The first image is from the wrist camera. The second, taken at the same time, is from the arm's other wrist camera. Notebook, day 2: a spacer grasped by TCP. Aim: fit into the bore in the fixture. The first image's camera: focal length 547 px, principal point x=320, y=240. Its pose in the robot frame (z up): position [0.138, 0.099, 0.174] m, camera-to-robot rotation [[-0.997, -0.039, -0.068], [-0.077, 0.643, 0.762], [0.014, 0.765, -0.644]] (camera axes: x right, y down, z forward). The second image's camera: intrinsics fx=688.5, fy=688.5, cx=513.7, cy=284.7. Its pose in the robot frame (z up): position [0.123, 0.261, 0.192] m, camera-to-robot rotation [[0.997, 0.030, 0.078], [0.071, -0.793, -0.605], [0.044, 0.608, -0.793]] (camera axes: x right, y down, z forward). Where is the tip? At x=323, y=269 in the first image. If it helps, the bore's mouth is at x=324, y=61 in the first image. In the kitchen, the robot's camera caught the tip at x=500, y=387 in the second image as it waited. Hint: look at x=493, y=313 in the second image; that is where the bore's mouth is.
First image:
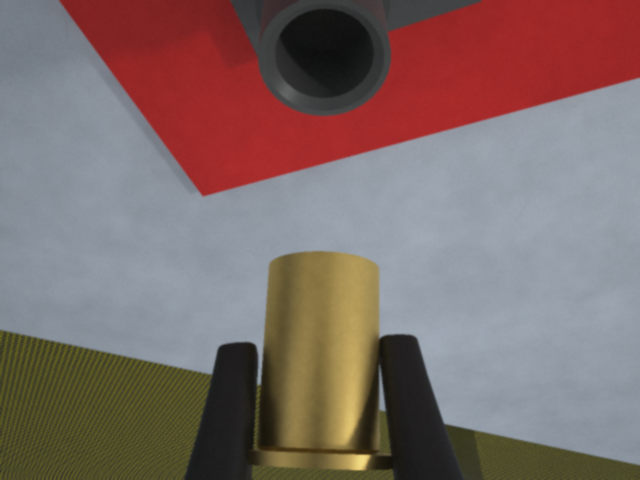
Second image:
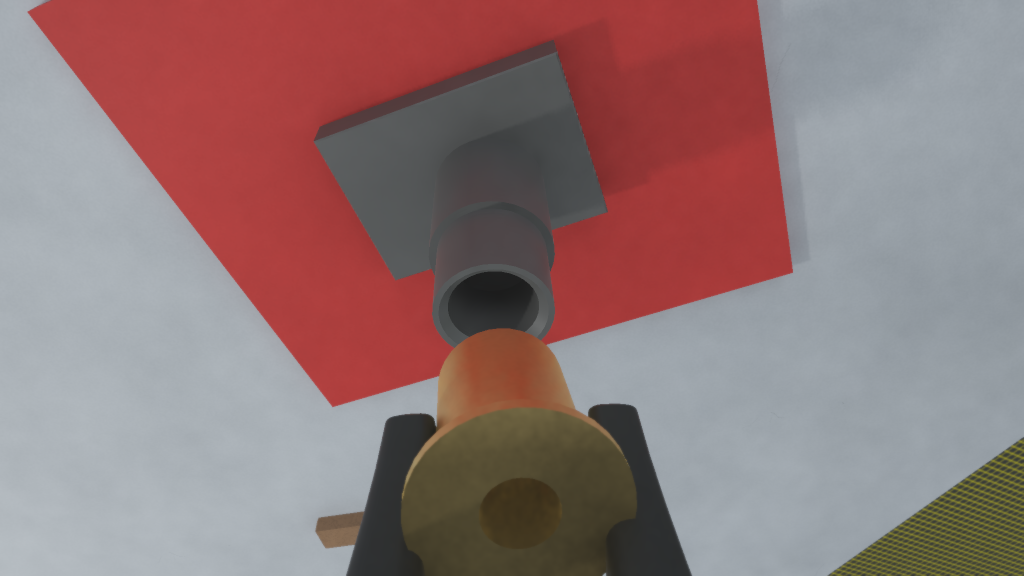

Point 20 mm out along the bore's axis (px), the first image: x=326, y=121
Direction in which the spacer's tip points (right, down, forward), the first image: [0.03, -0.94, 0.34]
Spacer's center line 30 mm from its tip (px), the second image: x=517, y=495
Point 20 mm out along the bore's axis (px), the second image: x=495, y=377
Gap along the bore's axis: 40.3 mm
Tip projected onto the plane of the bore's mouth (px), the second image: x=495, y=247
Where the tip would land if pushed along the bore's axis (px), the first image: x=320, y=130

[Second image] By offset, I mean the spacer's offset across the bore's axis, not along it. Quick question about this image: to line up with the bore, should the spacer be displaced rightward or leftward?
It should be displaced leftward.

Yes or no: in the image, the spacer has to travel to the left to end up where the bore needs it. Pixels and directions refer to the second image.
Yes

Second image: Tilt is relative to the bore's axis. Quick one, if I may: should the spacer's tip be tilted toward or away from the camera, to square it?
Toward

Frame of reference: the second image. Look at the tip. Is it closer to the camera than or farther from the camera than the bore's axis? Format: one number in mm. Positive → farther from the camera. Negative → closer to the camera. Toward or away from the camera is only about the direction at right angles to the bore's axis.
-18.1

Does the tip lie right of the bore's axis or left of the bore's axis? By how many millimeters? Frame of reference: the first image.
Left, 1.3 mm

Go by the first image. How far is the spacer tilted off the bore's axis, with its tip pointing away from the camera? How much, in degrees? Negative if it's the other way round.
-20
